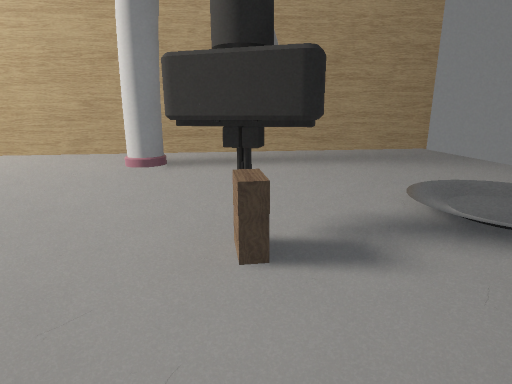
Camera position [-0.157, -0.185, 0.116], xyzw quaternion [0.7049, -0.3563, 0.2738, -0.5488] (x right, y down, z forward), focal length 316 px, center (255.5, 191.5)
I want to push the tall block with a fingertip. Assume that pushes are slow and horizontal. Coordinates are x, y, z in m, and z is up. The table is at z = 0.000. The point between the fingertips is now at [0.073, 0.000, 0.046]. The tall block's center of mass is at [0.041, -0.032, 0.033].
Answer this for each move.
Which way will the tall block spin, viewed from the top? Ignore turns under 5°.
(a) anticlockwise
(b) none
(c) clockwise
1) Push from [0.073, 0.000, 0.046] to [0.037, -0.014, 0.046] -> a
